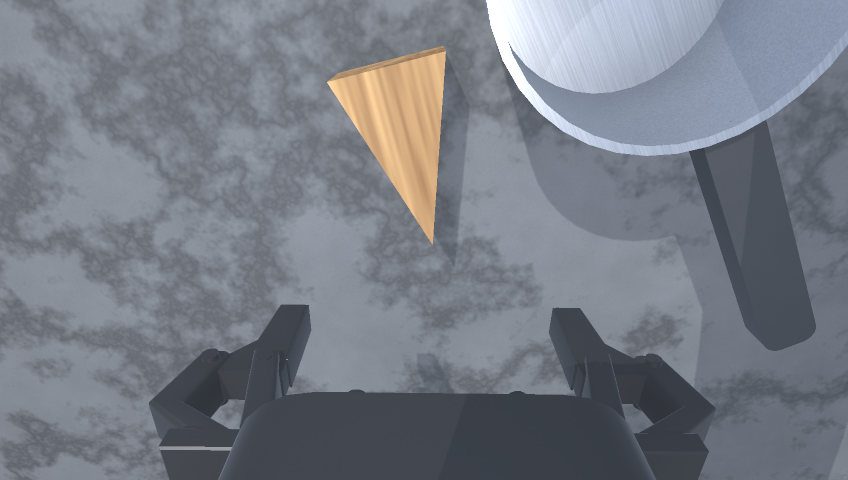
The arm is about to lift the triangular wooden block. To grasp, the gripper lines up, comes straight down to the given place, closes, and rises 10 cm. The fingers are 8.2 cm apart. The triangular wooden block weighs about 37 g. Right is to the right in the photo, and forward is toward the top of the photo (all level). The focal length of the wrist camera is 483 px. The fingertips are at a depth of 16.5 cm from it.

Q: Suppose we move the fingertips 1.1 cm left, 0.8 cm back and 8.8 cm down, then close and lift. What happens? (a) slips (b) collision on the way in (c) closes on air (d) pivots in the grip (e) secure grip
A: e

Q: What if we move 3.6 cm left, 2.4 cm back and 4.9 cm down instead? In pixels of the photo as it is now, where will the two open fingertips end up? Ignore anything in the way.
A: (258, 297) and (439, 299)

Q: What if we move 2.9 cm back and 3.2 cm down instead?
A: (332, 329) and (525, 331)
